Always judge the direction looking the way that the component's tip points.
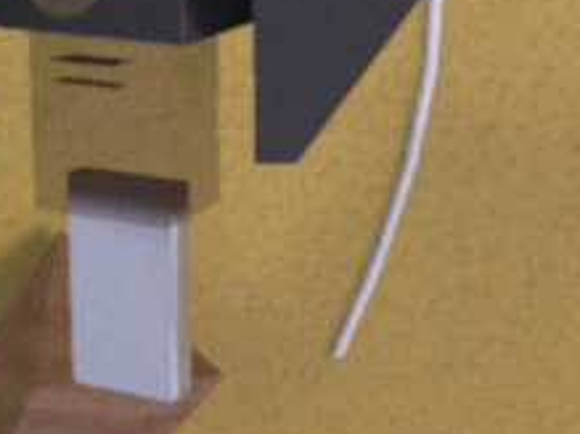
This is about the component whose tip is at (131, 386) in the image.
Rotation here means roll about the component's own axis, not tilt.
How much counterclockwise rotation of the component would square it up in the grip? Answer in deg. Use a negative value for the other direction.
26
